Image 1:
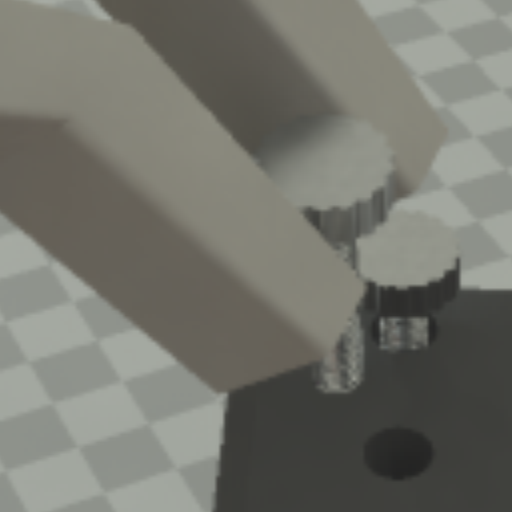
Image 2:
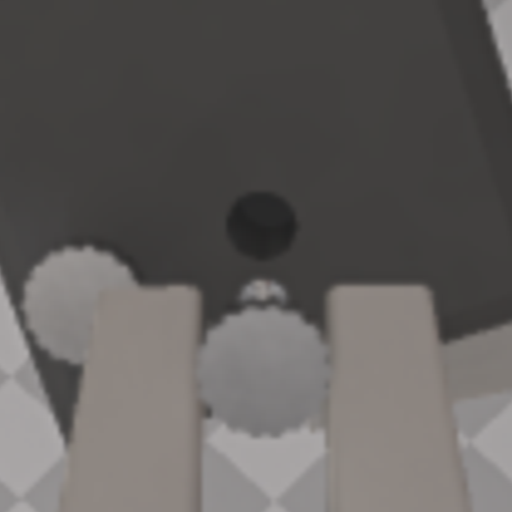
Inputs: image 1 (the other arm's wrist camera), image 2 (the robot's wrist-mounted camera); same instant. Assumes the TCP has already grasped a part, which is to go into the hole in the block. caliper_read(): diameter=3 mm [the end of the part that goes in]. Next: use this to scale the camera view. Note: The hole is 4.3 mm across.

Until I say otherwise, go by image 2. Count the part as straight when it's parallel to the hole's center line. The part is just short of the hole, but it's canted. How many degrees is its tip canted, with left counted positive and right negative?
+4°
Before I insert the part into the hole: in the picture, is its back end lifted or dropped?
Lifted
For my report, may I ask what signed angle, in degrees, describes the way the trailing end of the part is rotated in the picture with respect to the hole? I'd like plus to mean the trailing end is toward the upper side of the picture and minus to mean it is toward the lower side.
+2°
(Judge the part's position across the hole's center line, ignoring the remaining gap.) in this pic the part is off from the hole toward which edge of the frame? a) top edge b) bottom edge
b
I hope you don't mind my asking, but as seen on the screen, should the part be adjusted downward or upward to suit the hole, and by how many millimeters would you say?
Upward, 3 mm
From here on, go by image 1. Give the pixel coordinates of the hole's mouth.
(398, 453)
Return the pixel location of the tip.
(337, 375)
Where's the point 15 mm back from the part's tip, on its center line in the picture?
(325, 182)
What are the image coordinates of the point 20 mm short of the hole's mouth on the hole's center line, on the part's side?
(390, 190)
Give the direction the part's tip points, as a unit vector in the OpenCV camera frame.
[-0.01, 0.53, 0.85]
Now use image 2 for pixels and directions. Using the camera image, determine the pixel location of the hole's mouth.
(261, 225)
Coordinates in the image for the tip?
(263, 304)
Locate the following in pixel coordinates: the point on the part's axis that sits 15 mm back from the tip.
(263, 366)
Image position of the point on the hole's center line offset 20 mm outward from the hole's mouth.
(237, 306)
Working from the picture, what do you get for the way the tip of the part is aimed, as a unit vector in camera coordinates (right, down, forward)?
[0.00, -0.28, 0.96]
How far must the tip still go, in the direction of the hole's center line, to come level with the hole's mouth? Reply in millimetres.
6 mm
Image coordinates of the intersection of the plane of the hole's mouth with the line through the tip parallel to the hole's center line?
(269, 280)
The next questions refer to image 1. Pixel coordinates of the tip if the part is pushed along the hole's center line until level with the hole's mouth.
(342, 444)
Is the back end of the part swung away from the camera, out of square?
No
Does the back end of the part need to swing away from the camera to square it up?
Yes
